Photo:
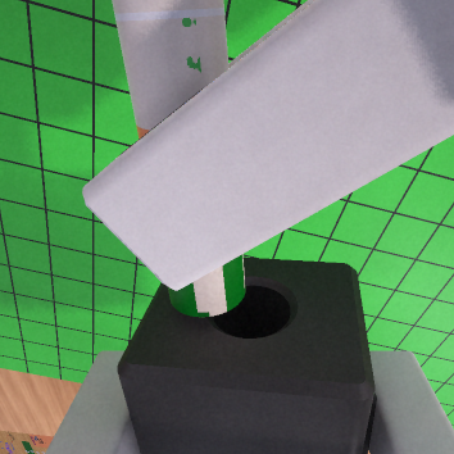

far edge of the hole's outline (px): (248, 280)

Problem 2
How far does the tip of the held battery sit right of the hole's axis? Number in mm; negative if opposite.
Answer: -8
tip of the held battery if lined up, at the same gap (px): (251, 298)
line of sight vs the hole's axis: 49 deg
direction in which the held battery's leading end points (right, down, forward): [0.05, 0.87, 0.50]
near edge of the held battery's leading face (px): (207, 318)

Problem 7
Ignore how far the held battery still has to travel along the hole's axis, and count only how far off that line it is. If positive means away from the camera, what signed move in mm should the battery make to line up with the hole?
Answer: -2 mm
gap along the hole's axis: 1 mm
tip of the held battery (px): (208, 293)
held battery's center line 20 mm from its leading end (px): (195, 197)
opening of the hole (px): (251, 304)
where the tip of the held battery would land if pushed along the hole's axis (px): (208, 299)

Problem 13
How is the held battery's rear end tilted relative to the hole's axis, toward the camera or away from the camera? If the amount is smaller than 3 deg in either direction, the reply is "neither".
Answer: neither
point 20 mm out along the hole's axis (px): (248, 210)
